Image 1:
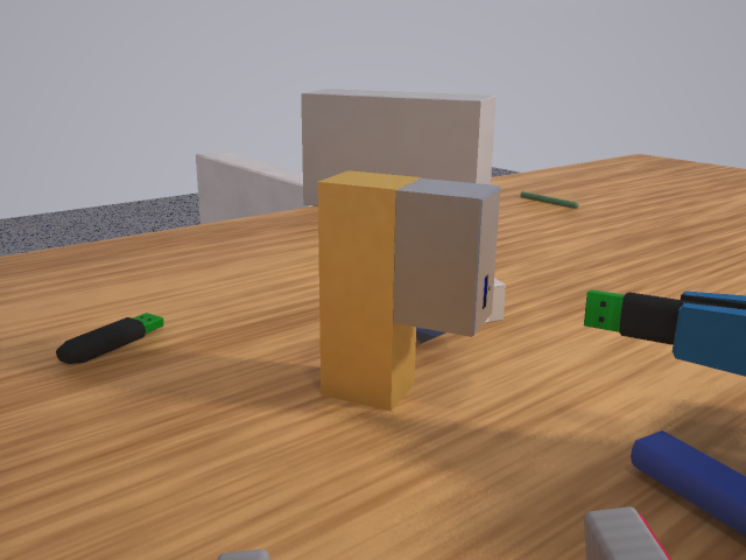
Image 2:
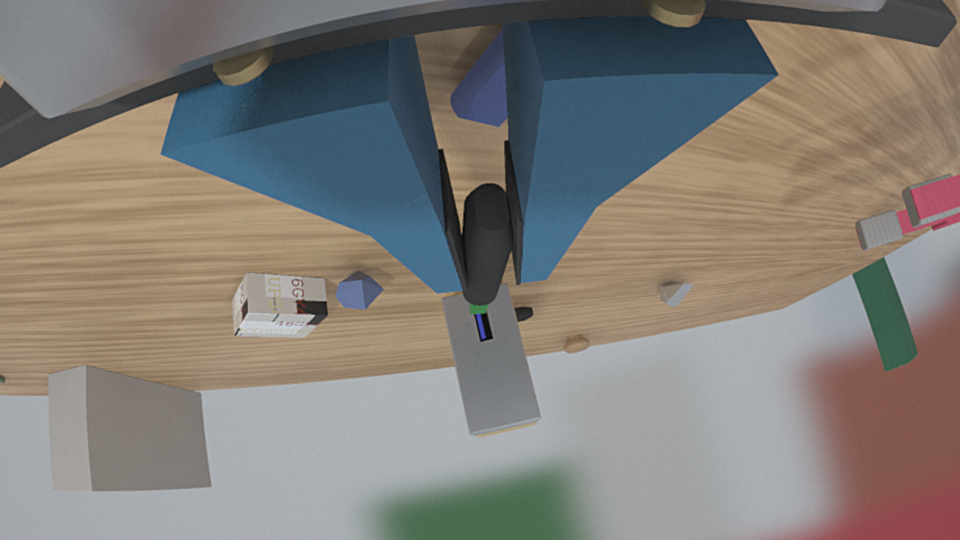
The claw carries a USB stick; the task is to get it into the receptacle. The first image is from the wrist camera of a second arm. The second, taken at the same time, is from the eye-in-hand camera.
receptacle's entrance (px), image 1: (485, 292)
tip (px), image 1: (586, 307)
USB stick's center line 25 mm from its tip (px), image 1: (665, 320)
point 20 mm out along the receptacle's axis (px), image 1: (541, 300)
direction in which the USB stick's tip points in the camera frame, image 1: [-0.86, -0.15, 0.50]
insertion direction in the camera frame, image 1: [-0.91, -0.14, 0.38]
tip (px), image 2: (475, 292)
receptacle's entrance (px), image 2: (483, 323)
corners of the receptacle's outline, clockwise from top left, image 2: (472, 308), (485, 305), (493, 339), (480, 342)
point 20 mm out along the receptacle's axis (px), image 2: (479, 308)
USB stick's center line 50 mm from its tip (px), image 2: (491, 208)
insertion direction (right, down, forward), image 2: [0.06, 0.35, 0.93]
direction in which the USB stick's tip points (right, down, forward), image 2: [-0.06, 0.35, 0.94]
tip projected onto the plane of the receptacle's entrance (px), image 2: (483, 324)
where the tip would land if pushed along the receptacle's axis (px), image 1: (485, 292)
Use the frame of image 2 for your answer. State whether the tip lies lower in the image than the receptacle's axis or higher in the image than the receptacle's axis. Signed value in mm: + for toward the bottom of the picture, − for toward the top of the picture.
+0.1
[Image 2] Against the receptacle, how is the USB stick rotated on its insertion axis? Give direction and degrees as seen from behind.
Clockwise 6°
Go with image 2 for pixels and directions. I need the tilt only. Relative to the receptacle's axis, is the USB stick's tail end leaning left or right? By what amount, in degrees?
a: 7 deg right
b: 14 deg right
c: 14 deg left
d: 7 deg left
a
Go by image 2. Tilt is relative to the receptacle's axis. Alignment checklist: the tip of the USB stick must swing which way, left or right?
right
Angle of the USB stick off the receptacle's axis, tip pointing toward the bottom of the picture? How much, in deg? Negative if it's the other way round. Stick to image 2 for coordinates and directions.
0
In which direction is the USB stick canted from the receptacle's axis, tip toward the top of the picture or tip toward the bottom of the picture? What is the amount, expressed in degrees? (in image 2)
0 deg
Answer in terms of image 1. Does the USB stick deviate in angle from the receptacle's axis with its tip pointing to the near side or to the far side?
far side
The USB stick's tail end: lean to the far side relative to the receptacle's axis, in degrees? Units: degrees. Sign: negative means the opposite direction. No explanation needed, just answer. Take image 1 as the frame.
-7
